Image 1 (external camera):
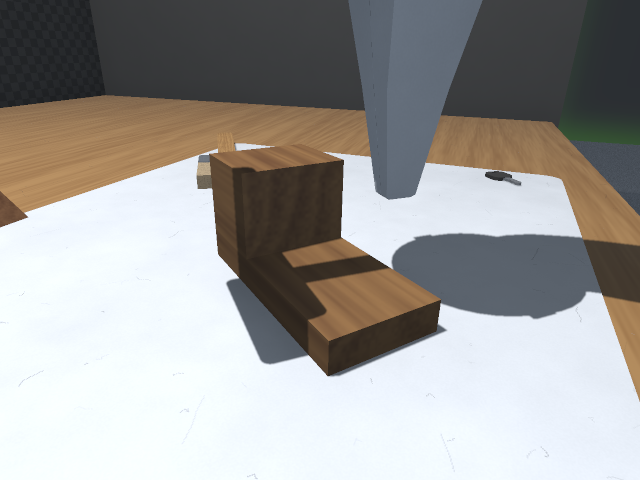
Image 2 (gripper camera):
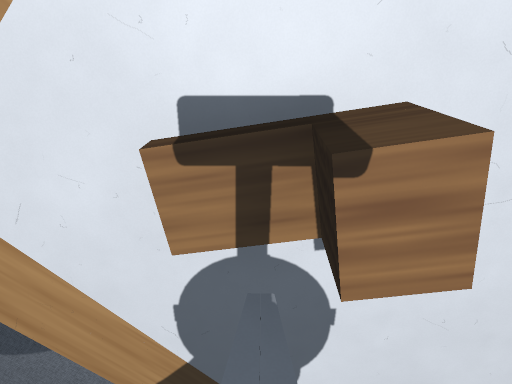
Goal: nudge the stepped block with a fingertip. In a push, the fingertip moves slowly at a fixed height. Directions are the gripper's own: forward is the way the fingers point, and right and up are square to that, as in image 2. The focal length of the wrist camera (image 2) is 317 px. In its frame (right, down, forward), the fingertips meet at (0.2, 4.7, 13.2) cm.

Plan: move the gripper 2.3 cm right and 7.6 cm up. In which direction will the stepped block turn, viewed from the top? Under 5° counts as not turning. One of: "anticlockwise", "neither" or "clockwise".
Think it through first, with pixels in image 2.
The push goes from (260, 305) to (335, 123).
In image 2, it goes mostly up.
The center of mass is at (328, 190). Projected to the push's height, it's at (340, 217).
The push's line passes left of the center of mass.
Pushing up, left of the center of mass, turns it clockwise.
Answer: clockwise

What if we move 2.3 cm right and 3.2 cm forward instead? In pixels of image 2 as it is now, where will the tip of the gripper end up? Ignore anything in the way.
(305, 260)

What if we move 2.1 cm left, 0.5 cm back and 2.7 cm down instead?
(212, 360)

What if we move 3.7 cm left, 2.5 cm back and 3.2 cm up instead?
(140, 284)

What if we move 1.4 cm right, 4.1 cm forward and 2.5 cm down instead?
(285, 286)

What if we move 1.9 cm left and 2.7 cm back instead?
(203, 362)
